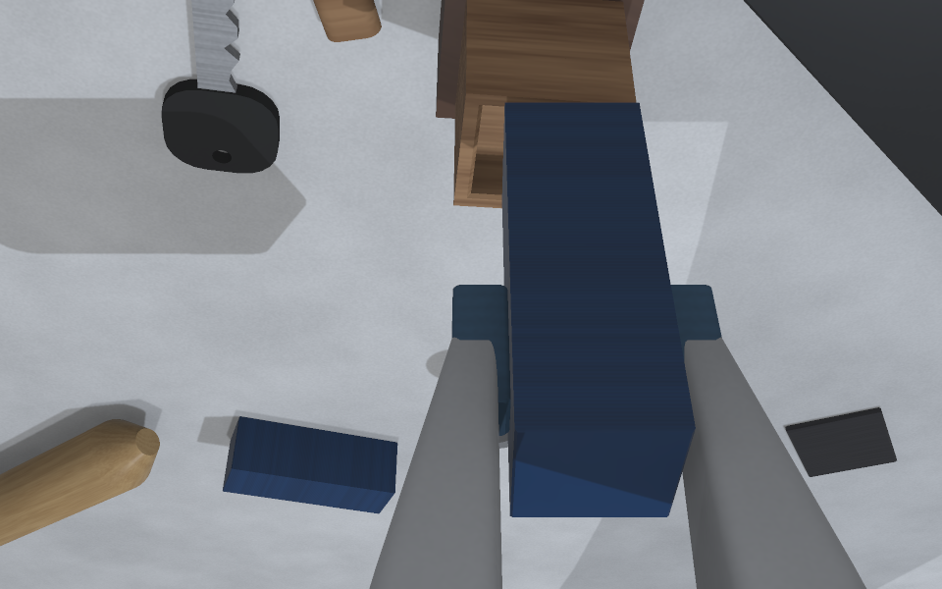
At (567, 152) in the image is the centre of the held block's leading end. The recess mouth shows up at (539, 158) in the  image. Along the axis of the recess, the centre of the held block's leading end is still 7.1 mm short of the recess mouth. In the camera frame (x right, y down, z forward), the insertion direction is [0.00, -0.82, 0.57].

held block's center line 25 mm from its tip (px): (579, 287)
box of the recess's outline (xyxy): [470, 108, 615, 203]
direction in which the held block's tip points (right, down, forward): [0.00, -0.76, 0.65]
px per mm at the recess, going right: 6.6
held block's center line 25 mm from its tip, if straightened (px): (577, 299)
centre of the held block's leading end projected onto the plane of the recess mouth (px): (564, 116)
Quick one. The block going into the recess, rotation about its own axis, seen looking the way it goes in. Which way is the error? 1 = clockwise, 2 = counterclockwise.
2
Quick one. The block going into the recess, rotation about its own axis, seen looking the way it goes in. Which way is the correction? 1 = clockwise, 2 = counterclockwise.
1
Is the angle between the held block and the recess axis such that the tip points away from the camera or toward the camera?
away
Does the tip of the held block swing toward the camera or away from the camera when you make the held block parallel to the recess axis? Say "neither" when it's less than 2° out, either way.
toward
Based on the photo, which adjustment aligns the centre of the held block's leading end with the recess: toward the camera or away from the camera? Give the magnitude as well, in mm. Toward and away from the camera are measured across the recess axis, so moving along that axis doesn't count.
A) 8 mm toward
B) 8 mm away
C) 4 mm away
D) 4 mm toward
B
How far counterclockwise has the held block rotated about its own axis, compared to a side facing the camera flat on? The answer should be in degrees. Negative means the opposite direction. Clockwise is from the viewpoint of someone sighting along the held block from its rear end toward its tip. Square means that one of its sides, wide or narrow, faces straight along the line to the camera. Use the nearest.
-8.0
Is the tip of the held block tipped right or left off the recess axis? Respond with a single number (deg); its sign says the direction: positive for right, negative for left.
-0.7
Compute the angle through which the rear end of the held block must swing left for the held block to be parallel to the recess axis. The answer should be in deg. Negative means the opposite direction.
0.7
